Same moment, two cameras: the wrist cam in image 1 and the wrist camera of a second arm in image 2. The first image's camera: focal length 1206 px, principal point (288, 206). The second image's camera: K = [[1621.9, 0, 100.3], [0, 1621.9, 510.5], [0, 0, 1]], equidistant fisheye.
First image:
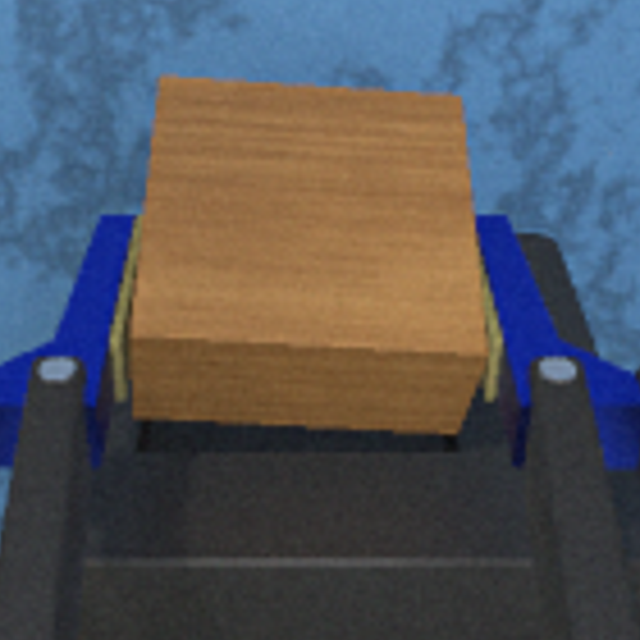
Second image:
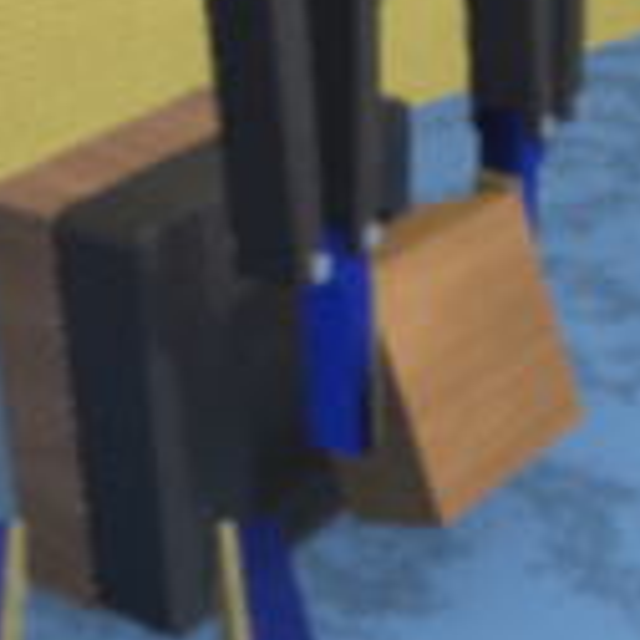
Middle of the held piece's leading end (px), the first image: (297, 292)
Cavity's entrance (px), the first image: (296, 353)
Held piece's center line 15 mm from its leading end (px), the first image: (306, 237)
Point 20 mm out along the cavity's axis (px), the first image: (297, 258)
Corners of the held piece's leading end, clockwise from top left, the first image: (159, 168), (437, 185), (457, 434), (133, 418)
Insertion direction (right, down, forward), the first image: [0.00, 0.86, 0.50]
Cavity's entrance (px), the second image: (324, 361)
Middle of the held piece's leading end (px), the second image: (393, 358)
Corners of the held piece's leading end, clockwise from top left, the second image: (272, 287), (428, 201), (497, 420), (353, 525)
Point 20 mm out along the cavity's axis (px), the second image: (405, 387)
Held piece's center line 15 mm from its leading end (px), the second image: (449, 354)
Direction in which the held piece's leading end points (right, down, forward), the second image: [-0.60, -0.02, 0.80]
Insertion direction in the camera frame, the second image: [-0.74, -0.30, 0.60]
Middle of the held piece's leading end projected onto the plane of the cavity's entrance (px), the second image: (323, 337)
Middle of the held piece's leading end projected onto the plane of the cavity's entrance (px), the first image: (297, 374)

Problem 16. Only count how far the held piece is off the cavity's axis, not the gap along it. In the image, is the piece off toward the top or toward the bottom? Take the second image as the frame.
Top

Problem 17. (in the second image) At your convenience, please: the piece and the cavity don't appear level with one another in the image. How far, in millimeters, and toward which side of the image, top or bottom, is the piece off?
Toward the top, 5 mm

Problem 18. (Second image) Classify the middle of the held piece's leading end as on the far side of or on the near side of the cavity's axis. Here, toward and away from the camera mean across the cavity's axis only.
Near side

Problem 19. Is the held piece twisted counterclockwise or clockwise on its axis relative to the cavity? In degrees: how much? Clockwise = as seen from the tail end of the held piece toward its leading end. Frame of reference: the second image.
0°

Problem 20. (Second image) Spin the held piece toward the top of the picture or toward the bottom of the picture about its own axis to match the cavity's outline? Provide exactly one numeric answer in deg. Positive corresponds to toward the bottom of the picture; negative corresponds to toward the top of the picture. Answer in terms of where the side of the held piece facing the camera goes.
0

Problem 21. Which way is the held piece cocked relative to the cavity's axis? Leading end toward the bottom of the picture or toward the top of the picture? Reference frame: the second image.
Down

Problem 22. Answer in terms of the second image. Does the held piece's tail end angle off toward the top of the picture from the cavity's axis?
Yes

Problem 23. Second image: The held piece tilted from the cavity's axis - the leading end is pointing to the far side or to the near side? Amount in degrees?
Far side, 16°
